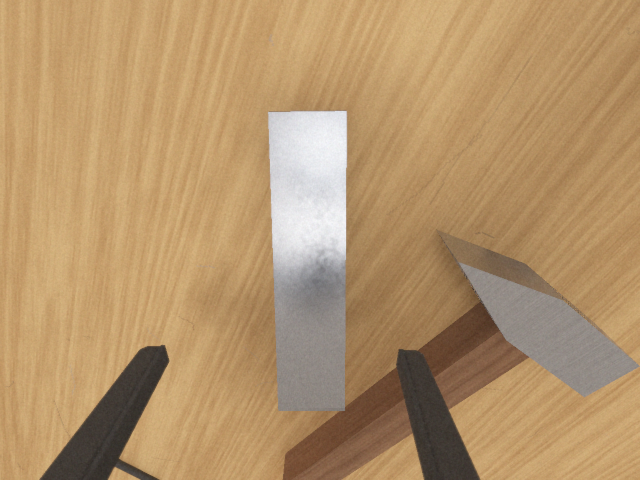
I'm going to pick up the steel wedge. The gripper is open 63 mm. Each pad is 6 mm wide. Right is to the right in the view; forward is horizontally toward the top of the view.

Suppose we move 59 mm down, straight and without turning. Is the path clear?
Yes

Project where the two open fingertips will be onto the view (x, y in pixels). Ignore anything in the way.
(224, 247) and (370, 249)

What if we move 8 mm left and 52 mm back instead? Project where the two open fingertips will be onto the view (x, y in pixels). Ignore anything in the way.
(176, 459) and (356, 462)

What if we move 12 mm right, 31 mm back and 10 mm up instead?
(218, 453) and (434, 457)

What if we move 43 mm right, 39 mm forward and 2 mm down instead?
(327, 223) and (611, 227)

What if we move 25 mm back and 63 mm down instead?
(234, 288) and (365, 290)

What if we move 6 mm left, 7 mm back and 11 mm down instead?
(167, 342) and (367, 346)

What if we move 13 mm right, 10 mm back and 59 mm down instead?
(257, 267) and (398, 270)

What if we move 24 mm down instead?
(198, 296) and (382, 299)
